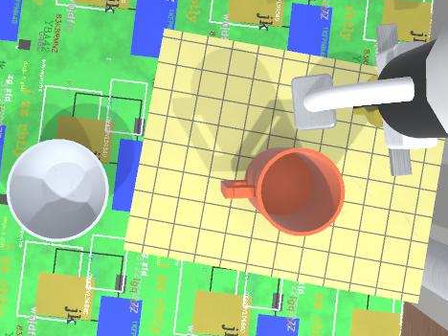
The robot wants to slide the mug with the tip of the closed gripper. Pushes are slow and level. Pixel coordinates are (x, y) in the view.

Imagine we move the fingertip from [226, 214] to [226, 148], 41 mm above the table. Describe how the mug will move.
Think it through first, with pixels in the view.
In the view, it goes mostly up.
The center of mass is at [281, 186].
The push's line passes left of the center of mass.
Pushing up, left of the center of mass, turns it clockwise.
Answer: It slides, and turns clockwise by about 50° (seen from above).
